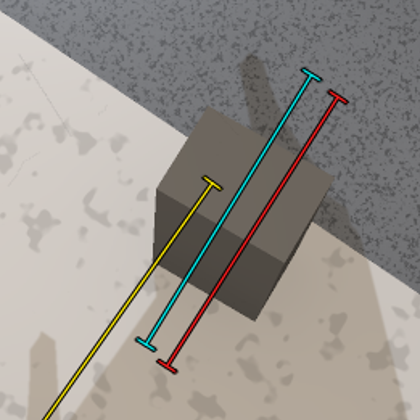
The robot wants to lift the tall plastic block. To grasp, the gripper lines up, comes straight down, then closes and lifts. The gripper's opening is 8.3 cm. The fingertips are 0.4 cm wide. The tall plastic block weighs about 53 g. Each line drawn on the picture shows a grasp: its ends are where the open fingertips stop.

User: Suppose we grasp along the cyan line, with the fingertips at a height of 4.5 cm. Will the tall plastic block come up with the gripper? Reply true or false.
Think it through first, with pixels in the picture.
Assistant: Open fingertips: (145, 344) and (311, 74)
Way in: clear.
The fingers overlap it by 2.7 cm from their tips.
Width at the pads: 2.3 cm
Once gripped, the pads press on it head-on.
Weight: about 53 g
Center of mass: (233, 224), 0.3 cm horizontally from the middle of where it's gripped
The pads can hold that.
Answer: true
